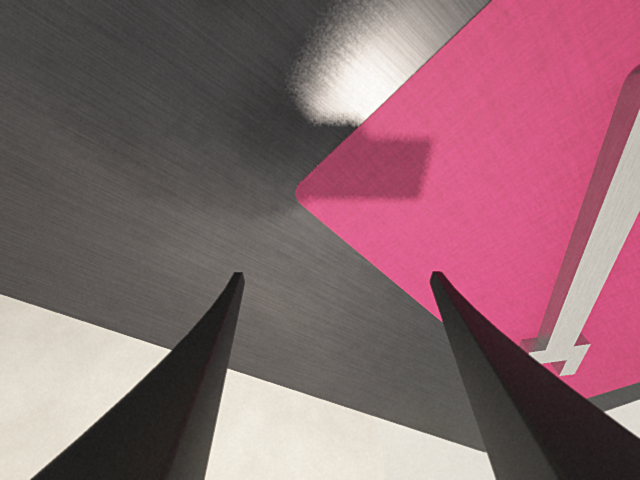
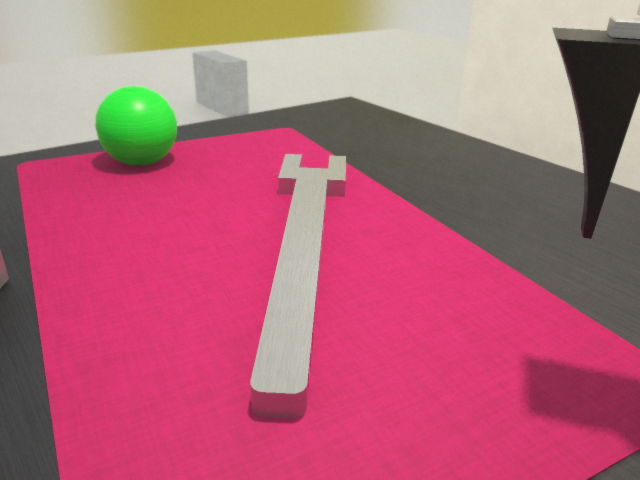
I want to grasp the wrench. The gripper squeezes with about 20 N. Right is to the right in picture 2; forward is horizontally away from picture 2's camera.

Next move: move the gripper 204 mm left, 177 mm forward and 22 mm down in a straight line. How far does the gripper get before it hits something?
All the way
